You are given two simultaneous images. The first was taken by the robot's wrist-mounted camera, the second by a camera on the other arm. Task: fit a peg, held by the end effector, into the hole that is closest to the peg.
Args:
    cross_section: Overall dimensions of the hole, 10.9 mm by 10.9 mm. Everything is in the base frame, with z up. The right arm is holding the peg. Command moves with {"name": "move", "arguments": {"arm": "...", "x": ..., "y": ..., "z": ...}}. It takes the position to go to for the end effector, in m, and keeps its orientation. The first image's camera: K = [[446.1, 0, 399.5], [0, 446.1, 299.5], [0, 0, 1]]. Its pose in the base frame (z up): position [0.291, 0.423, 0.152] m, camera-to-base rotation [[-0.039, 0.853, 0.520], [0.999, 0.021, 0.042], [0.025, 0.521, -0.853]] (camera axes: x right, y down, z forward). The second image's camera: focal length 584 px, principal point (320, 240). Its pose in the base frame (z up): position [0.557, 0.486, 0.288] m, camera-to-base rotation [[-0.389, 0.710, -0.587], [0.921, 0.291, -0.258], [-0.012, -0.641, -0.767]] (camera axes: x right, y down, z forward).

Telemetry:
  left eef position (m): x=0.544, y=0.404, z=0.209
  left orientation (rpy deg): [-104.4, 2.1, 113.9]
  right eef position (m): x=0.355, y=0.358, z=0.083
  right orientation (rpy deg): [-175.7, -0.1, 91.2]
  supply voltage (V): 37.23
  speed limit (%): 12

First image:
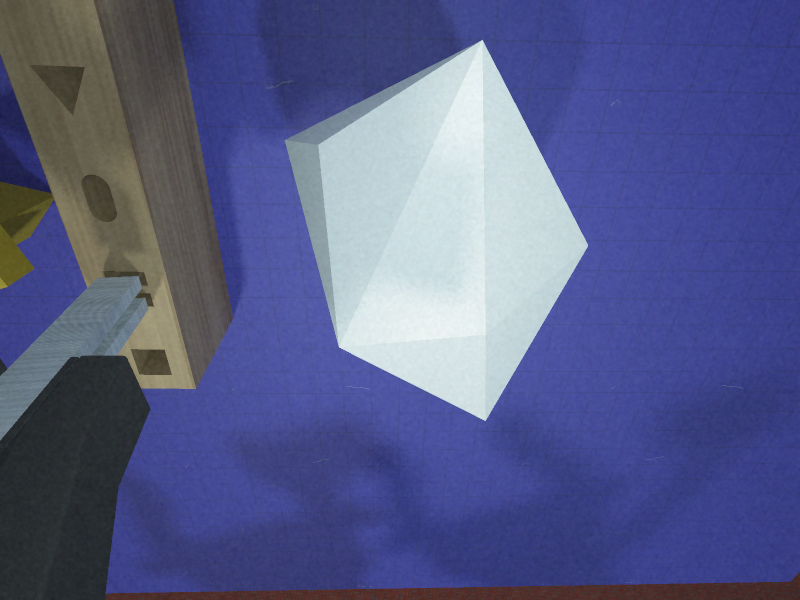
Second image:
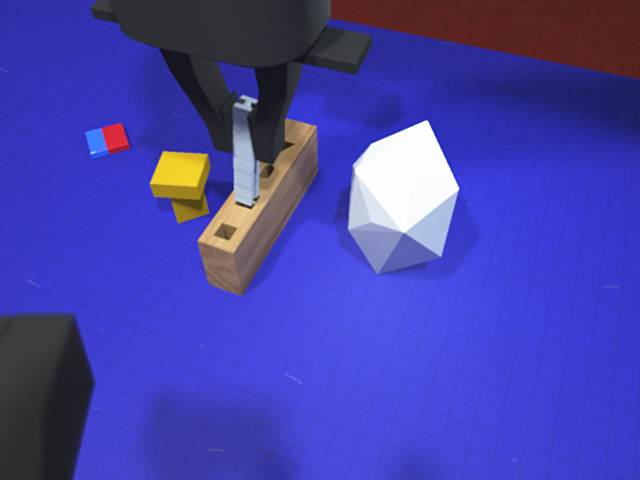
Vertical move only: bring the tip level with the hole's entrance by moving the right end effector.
{"name": "move", "arguments": {"arm": "right", "x": 0.355, "y": 0.358, "z": 0.081}}
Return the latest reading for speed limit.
12%
